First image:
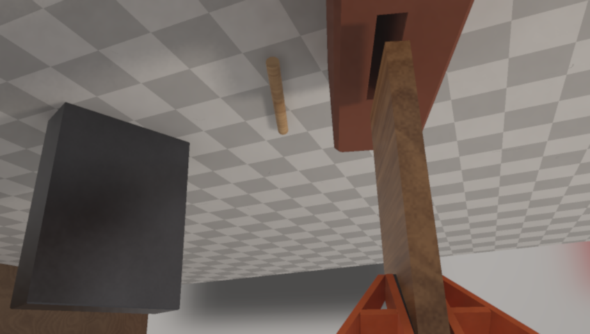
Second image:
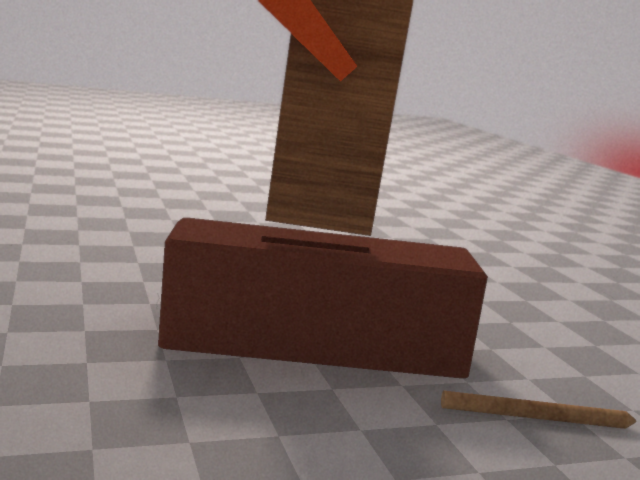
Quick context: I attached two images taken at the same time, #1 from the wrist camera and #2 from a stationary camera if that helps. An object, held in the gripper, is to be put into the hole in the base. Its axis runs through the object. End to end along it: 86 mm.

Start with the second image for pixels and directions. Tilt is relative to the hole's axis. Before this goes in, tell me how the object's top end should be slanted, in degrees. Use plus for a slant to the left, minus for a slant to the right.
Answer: +2°

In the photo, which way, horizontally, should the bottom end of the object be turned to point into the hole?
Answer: Right

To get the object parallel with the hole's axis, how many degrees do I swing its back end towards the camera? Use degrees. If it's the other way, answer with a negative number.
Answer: -1

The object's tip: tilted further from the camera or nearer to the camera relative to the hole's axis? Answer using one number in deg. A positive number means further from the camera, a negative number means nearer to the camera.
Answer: 1
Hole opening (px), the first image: (383, 63)
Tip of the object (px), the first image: (387, 83)
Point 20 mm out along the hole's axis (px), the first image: (392, 124)
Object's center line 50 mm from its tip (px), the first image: (406, 263)
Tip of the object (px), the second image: (318, 226)
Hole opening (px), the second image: (316, 244)
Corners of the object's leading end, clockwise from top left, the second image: (266, 216), (369, 231), (371, 236), (264, 220)
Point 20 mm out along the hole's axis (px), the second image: (322, 191)
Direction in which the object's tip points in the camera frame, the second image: [-0.15, 0.95, 0.29]
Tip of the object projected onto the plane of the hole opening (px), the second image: (315, 244)
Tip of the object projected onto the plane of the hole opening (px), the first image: (384, 62)
